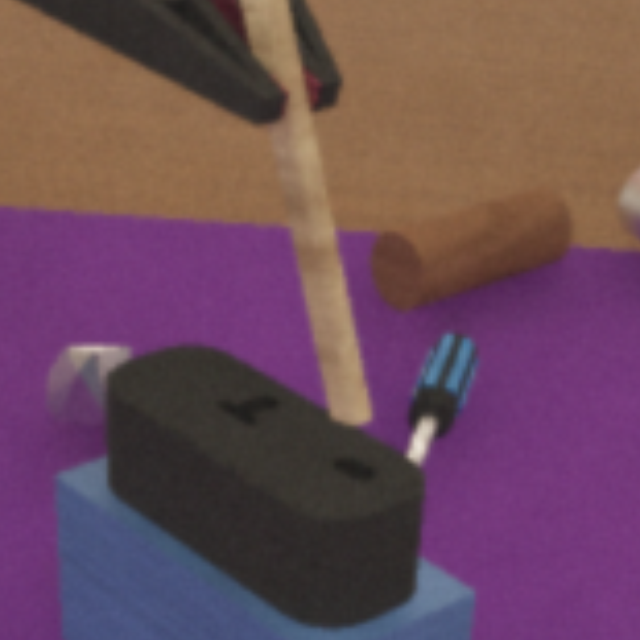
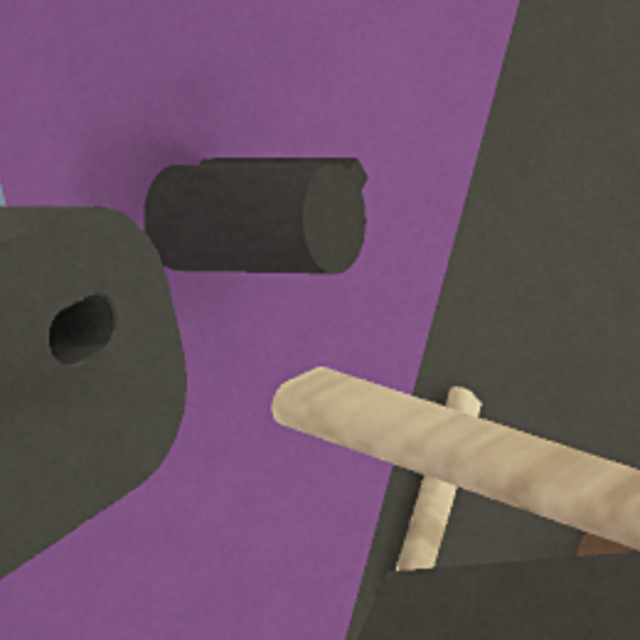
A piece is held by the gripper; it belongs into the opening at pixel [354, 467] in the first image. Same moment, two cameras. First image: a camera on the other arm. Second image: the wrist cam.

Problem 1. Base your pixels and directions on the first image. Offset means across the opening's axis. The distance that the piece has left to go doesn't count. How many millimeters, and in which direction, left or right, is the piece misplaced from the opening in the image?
1 mm, left
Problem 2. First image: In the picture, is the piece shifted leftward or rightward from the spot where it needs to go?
It's shifted leftward.
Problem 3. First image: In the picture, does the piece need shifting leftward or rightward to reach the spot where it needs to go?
It needs shifting rightward.
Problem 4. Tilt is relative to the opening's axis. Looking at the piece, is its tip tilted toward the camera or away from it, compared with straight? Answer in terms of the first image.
toward
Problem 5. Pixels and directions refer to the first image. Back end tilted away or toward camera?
away
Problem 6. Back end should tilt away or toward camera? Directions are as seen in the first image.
toward
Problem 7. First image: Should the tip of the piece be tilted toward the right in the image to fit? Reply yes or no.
no
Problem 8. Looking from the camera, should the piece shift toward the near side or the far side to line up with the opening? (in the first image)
Far side
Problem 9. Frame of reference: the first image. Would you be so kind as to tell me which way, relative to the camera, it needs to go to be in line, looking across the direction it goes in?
Away from the camera
